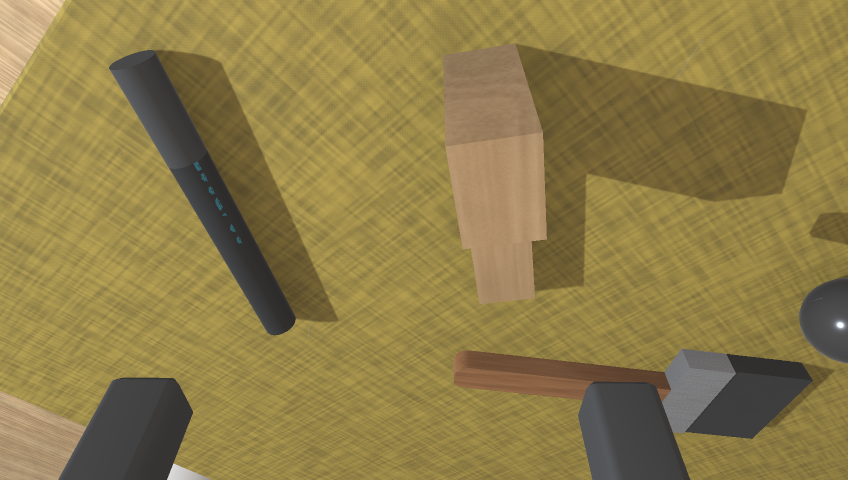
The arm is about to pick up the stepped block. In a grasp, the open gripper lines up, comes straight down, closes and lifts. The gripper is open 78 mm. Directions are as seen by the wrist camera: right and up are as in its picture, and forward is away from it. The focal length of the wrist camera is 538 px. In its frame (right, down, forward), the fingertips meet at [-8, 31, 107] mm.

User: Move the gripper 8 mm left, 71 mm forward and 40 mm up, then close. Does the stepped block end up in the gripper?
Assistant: No

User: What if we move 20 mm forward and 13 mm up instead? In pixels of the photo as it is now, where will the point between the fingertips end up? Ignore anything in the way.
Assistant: [389, 315]

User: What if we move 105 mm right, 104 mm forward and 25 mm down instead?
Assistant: [670, 381]

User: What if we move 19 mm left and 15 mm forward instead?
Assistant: [302, 375]

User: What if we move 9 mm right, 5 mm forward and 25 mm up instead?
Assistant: [427, 267]

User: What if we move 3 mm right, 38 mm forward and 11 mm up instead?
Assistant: [406, 312]

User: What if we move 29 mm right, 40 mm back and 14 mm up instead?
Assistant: [594, 376]

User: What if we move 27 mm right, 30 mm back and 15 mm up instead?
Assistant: [558, 349]

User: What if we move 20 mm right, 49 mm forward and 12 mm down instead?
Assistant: [464, 387]
